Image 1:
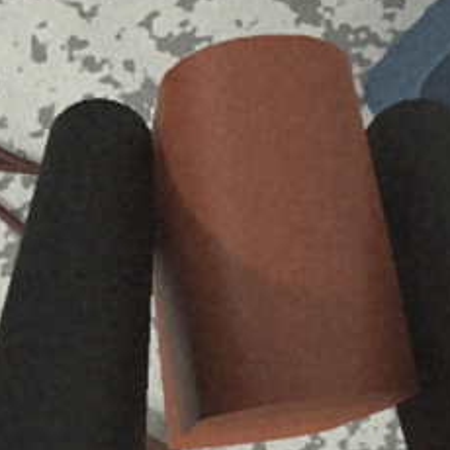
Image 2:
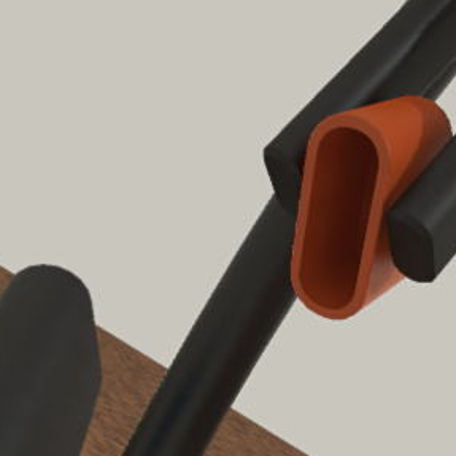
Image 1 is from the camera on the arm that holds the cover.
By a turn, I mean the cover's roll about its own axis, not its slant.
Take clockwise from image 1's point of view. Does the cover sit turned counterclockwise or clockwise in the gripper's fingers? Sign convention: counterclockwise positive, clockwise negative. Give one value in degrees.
-6
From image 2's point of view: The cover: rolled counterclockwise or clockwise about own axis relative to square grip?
Counterclockwise
